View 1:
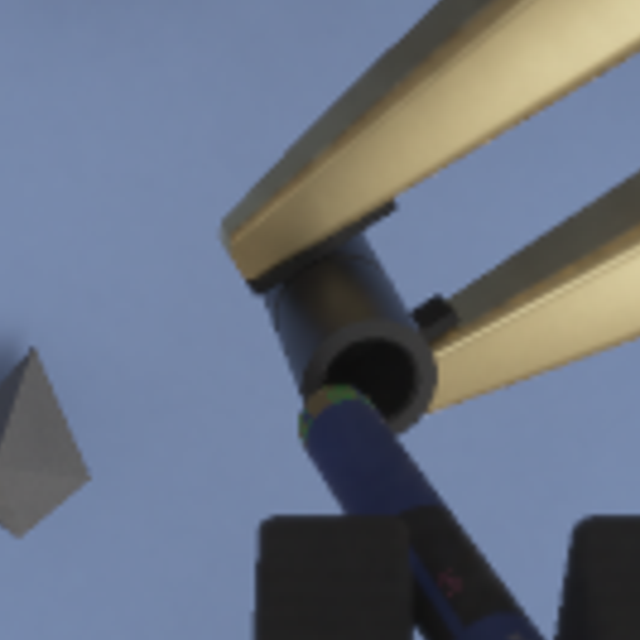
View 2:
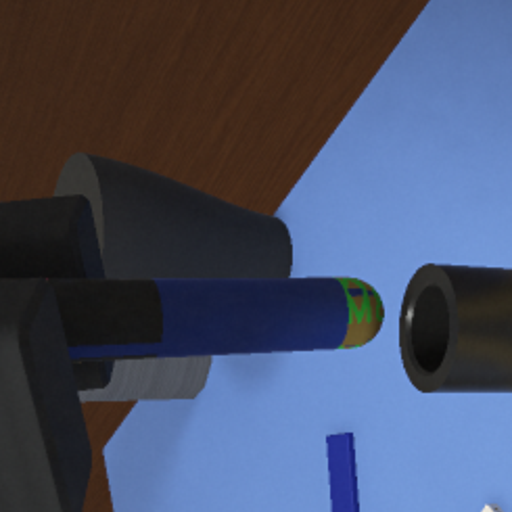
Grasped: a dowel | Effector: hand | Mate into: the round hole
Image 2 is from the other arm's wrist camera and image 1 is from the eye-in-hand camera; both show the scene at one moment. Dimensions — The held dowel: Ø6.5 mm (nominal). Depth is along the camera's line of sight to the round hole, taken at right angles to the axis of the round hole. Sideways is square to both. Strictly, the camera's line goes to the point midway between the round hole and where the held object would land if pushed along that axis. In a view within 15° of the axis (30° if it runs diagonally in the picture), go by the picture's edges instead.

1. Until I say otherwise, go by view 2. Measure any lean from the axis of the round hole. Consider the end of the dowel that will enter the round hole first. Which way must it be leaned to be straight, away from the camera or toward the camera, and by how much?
Toward the camera, 6.1°

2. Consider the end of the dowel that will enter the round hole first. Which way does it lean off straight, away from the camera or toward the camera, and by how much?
Away from the camera, 6.1°

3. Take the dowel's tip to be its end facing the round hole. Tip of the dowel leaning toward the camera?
No

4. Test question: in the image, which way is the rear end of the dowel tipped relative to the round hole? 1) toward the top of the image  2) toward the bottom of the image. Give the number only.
2

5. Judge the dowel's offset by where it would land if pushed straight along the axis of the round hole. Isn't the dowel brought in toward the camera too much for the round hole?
No

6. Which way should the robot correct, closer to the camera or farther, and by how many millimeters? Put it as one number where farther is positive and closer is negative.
-4.1 mm

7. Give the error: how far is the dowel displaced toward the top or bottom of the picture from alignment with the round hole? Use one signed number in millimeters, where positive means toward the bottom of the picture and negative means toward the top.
-1.3 mm

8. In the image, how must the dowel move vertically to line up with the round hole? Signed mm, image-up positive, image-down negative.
-1.3 mm

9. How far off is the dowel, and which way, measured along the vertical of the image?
1.3 mm toward the top
